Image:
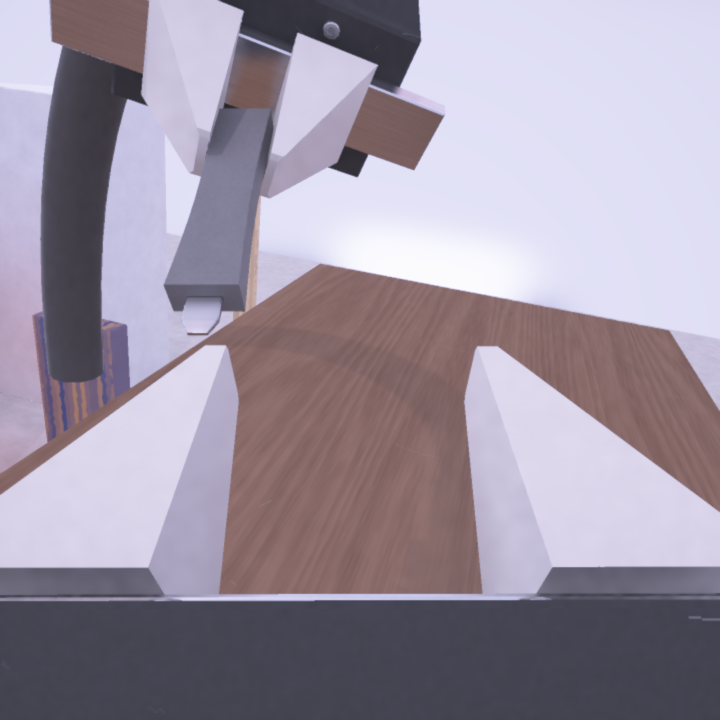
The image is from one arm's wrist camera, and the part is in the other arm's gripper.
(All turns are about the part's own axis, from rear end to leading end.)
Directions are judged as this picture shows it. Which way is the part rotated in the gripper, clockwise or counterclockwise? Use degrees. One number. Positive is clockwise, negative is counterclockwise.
-21
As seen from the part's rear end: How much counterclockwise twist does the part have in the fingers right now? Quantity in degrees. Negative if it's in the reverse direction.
-21
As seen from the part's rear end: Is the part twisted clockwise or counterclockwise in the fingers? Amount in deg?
Clockwise, 21°
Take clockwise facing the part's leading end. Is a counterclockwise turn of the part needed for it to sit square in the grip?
No
